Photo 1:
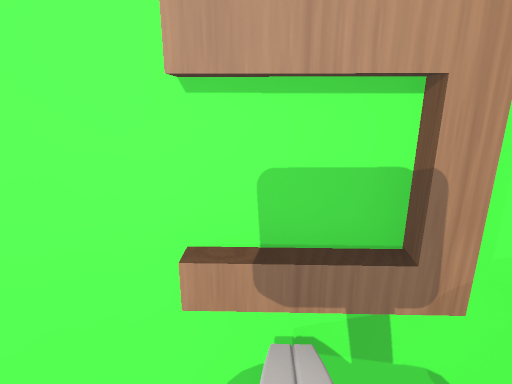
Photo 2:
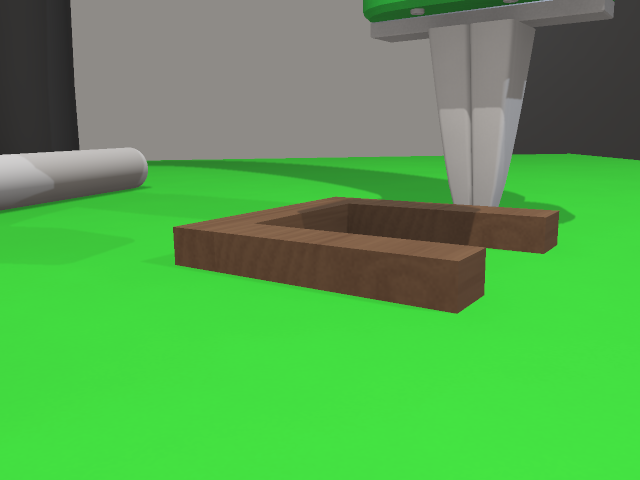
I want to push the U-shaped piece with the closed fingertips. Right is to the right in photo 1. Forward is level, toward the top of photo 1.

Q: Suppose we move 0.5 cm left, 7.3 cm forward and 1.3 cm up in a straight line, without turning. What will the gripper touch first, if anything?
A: The U-shaped piece
